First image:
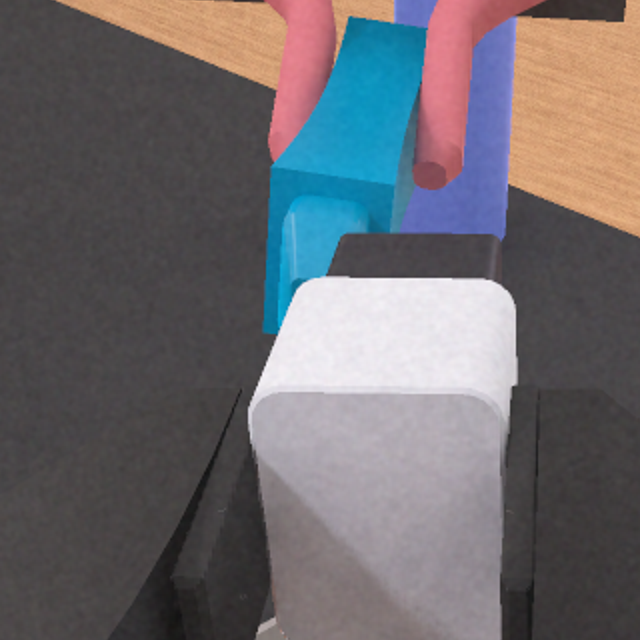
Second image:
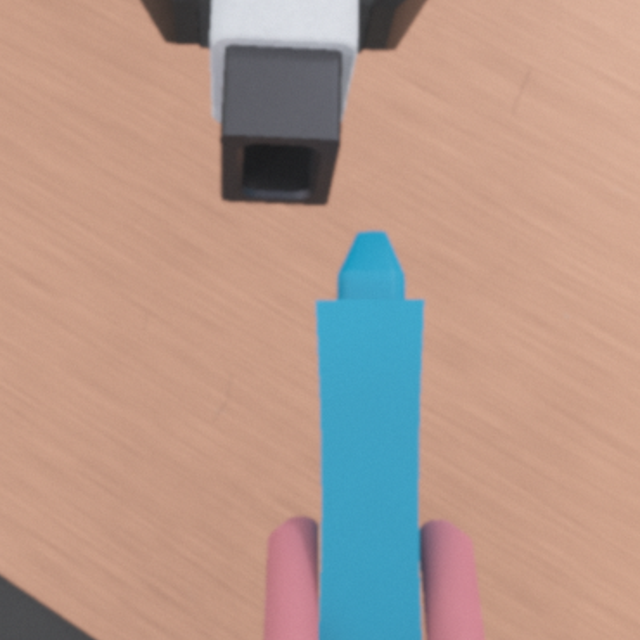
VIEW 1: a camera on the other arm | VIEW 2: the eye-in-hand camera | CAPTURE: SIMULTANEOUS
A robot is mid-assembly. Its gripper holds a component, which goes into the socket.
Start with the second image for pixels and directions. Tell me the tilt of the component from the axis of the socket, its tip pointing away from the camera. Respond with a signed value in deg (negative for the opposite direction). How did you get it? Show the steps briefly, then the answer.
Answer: If it were straight, the component would be seen about 69° from end-on
It's seen about 69° from end-on
Its rear end leans 69 - 69 = 0°
Final answer: 0
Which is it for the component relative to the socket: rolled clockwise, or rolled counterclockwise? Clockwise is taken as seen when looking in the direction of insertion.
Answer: counterclockwise
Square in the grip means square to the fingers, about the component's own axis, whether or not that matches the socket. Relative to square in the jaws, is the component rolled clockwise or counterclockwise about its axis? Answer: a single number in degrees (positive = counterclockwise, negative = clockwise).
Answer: +6
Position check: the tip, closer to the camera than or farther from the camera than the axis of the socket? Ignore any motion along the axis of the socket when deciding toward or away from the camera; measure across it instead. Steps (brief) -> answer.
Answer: The second image: tip at (372, 240), socket at (277, 172)
The first image: tip at (308, 309), socket at (425, 336)
Let g be the gap along the axis, d the offset away from the second image's camera, and s the offset to the right in the second image
s ≈ 10.0 mm
In the second image it looks 6.6 mm out along the axis: 0.91 g + 0.41 d - 0.02 s = 6.6
In the first image it looks 0.1 mm out along the axis: 0.5 g - 0.86 d - 0.14 s = 0.1
Solving: g = 6.5 mm, d = 2.1 mm
Final answer: farther
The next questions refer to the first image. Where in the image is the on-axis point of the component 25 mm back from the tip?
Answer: (353, 187)
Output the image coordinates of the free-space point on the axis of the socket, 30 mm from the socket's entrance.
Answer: (458, 180)
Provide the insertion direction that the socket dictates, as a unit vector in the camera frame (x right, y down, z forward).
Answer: [-0.04, 0.53, -0.85]
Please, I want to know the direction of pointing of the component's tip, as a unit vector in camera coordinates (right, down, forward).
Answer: [-0.03, 0.53, -0.85]
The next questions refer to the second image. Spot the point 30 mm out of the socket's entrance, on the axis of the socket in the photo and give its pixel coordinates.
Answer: (267, 461)
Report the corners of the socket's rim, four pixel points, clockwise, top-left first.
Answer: (242, 145), (316, 148), (308, 197), (241, 194)
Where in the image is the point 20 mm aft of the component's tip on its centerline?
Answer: (372, 432)
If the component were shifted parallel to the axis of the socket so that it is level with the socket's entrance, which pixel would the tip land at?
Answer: (372, 182)
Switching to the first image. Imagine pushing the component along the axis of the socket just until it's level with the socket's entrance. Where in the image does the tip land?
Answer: (293, 350)
